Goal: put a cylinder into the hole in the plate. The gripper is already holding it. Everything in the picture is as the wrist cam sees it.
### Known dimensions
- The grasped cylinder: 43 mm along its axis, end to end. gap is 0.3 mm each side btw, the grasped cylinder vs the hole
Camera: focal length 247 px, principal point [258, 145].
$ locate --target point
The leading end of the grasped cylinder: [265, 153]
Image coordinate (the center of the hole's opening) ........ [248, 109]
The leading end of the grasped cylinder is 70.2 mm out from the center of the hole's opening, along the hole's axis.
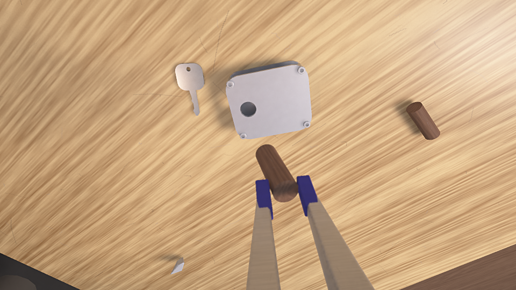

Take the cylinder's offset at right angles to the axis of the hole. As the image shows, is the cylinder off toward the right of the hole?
Yes
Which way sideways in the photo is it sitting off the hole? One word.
right
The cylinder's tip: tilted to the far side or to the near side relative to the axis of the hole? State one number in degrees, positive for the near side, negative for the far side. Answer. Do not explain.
-3
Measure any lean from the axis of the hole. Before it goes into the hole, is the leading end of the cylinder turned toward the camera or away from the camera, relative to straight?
away
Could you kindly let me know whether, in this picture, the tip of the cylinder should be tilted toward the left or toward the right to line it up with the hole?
The tip should be tilted toward the right.
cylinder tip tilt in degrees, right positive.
-11
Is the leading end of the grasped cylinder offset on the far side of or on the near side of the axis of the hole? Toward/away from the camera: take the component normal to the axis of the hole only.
Far side
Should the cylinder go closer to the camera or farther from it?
Closer
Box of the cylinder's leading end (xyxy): [255, 144, 275, 162]
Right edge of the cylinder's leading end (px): [276, 152]
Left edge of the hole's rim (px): [240, 109]
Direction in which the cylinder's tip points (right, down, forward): [-0.22, -0.44, 0.87]
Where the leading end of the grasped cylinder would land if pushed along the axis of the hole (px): [261, 113]
